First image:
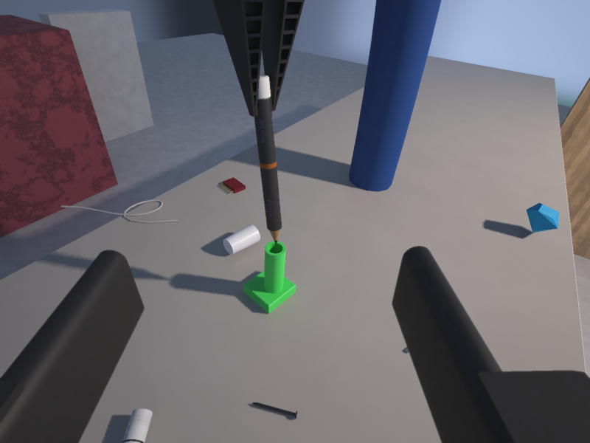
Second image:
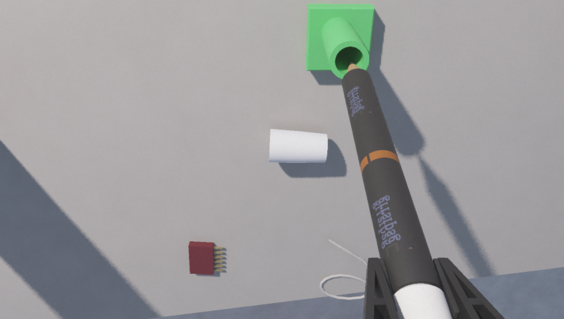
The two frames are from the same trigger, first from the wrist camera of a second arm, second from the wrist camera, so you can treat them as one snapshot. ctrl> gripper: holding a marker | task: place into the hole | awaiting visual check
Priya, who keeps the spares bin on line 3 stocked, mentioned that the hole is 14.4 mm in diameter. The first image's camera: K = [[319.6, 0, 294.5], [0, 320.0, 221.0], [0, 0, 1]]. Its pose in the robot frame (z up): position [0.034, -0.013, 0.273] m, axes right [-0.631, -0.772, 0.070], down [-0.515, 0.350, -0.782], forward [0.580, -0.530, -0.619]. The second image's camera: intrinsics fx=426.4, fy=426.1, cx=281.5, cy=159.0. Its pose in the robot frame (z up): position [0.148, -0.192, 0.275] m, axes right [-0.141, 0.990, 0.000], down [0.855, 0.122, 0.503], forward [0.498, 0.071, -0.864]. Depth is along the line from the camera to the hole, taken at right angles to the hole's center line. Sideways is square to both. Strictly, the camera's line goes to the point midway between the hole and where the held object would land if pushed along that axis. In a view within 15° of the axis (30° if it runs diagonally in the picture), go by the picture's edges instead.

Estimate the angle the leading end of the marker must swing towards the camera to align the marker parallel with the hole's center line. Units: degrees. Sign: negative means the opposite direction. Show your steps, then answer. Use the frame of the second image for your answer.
If it were straight, the marker would be seen about 20° from end-on
It's seen about 28° from end-on
Its rear end leans 28 - 20 = 8° farther from the camera, so its leading end points closer to the camera
Final answer: -8
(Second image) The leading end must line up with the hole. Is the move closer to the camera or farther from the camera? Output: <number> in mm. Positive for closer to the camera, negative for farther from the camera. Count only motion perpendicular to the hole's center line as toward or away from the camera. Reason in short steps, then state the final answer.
The second image: leading end at (351, 63), hole at (349, 60)
The first image: leading end at (276, 243), hole at (275, 248)
Let g be the gap along the axis, d the offset away from the second image's camera, and s the offset to the right in the second image
s ≈ 0.4 mm
In the second image it looks 1.5 mm out along the axis: 0.33 g + 0.94 d = 1.5
In the first image it looks 4.4 mm out along the axis: 0.73 g + 0.19 d - 0.66 s = 4.4
Solving: g = 6.6 mm, d = -0.7 mm
Final answer: -0.7
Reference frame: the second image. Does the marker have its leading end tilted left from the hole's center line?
no
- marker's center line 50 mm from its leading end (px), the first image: (271, 195)
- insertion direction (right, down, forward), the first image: [-0.07, 0.78, 0.62]
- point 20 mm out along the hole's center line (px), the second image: (355, 74)
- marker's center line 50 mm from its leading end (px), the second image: (367, 121)
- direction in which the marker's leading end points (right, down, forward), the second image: [0.00, -0.64, 0.77]
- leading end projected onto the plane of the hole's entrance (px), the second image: (349, 59)
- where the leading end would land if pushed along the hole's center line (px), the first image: (275, 248)
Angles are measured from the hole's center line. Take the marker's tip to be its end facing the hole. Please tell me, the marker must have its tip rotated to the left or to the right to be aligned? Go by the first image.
To the left.
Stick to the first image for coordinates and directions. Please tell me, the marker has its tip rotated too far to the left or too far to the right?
Too far to the right.
